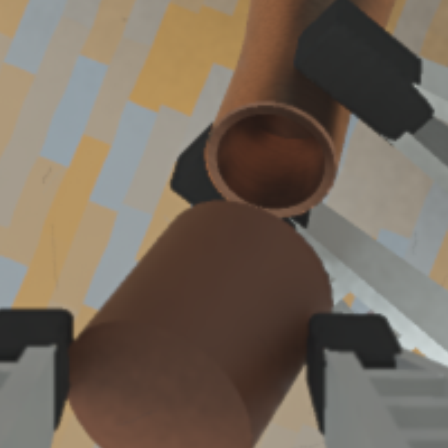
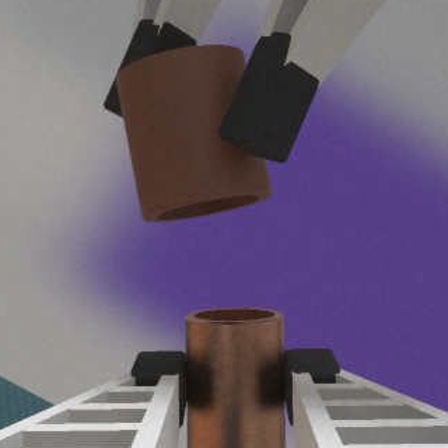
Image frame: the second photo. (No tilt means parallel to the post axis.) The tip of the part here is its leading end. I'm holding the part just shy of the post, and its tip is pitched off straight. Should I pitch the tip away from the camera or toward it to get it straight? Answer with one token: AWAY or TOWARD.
AWAY
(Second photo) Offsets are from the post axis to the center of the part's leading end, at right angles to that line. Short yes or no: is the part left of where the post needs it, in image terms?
Yes
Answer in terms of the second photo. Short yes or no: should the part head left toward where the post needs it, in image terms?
No
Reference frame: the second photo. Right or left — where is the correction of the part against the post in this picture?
Right
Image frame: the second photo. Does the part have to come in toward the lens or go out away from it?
out
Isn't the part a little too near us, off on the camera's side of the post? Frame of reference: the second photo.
Yes
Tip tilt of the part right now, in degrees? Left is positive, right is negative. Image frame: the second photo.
-10°
